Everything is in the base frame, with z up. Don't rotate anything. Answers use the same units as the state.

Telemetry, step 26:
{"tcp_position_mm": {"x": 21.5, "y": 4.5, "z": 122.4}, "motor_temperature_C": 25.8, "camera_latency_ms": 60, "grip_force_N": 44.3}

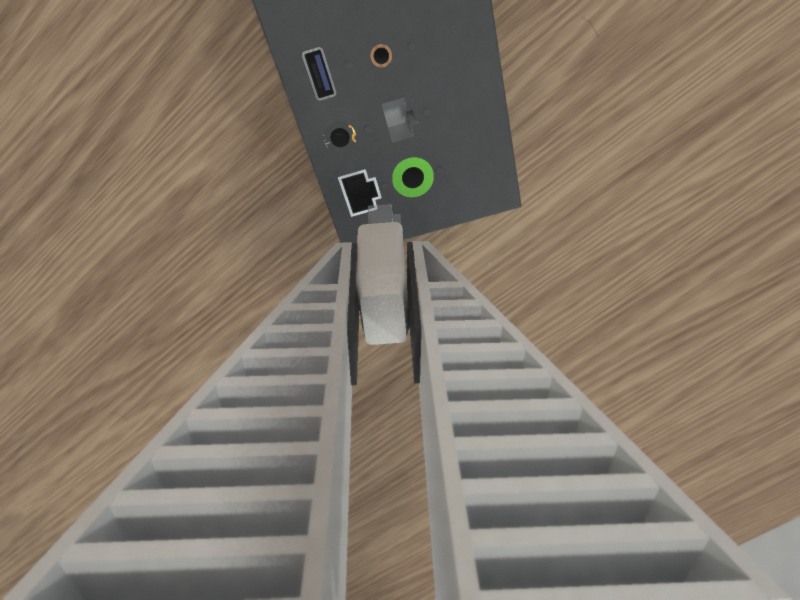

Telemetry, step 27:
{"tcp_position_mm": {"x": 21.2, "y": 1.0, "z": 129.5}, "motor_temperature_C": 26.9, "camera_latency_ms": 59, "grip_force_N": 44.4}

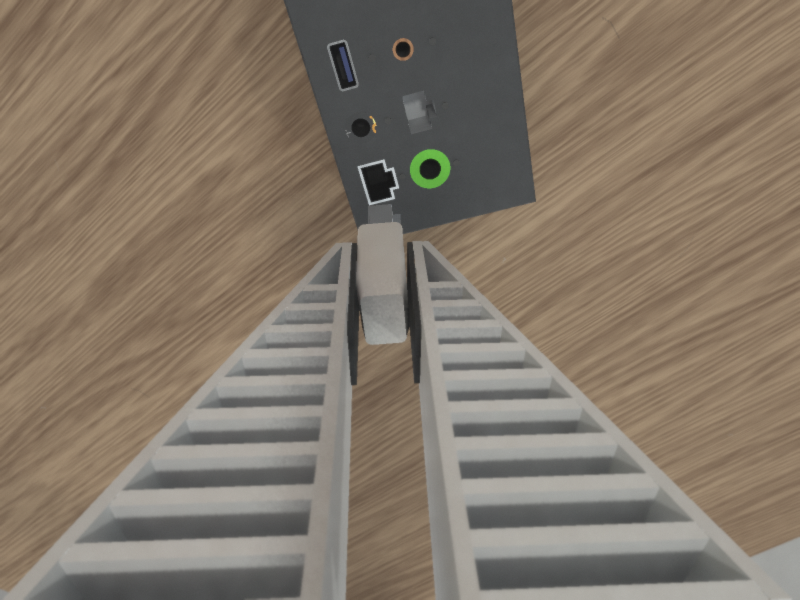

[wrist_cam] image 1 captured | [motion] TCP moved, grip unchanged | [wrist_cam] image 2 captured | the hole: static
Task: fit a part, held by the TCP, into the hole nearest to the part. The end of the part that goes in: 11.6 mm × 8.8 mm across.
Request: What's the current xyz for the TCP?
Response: {"x": 21.2, "y": 1.0, "z": 129.5}
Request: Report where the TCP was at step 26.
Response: {"x": 21.5, "y": 4.5, "z": 122.4}
